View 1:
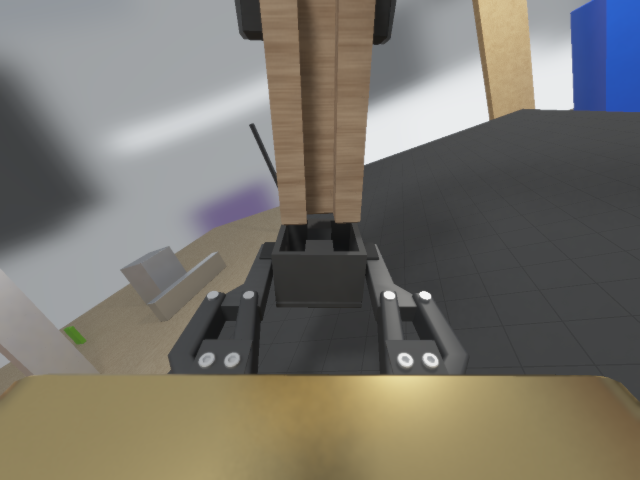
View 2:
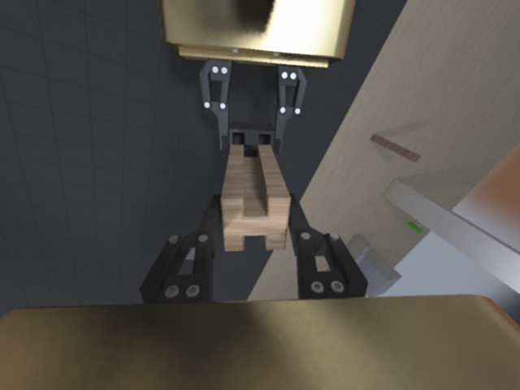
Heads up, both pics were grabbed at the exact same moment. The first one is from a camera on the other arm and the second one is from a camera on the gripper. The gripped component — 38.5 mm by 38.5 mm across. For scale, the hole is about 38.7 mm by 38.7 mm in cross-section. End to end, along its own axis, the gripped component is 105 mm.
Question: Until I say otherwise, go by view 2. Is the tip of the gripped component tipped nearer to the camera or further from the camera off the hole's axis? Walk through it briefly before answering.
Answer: If it were straight, the gripped component would be seen about 23° from end-on
It's seen about 21° from end-on
Its back end leans 23 - 21 = 2° nearer to the camera, so its tip points further from the camera
=> Further
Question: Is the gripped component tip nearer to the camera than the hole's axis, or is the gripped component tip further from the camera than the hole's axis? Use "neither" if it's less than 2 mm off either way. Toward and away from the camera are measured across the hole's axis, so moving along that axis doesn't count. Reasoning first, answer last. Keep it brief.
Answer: View 2: tip at (250, 163), hole at (251, 151)
View 1: tip at (319, 209), hole at (319, 233)
Let g be the gap along the axis, d the offset away from view 2's camera, and s the offset to the right in view 2
s ≈ -0.5 mm
In view 2 it looks 11.5 mm out along the axis: 0.35 g + 0.94 d = 11.5
In view 1 it looks 13.4 mm out along the axis: 0.9 g + 0.43 d - 0.03 s = 13.4
Solving: g = 11.0 mm, d = 8.1 mm
=> Further
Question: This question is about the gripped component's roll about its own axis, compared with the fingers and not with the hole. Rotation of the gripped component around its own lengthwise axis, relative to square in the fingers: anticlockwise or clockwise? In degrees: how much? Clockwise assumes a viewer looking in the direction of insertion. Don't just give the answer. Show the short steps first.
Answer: Across its tip, its midline runs from (233, 163) to (268, 163)
Square in the fingers, that would run from (233, 163) to (268, 162)
So it's rolled about 1° clockwise
=> Clockwise, 1 deg
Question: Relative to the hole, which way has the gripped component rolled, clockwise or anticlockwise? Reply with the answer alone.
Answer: Anticlockwise
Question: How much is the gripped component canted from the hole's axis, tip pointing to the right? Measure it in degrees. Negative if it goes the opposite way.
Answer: -1
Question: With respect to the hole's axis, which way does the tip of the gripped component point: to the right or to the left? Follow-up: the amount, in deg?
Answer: Left, 1 deg
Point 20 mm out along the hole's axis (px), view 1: (319, 198)
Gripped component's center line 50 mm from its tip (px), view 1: (317, 109)
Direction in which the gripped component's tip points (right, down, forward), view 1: [0.01, 0.87, 0.50]
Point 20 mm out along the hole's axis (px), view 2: (251, 159)
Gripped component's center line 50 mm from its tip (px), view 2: (252, 185)
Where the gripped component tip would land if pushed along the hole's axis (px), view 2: (250, 159)
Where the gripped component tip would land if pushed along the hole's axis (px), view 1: (319, 227)
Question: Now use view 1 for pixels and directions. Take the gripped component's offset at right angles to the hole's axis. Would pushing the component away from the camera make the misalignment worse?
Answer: Yes
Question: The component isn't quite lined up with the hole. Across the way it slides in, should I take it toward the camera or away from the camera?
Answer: toward
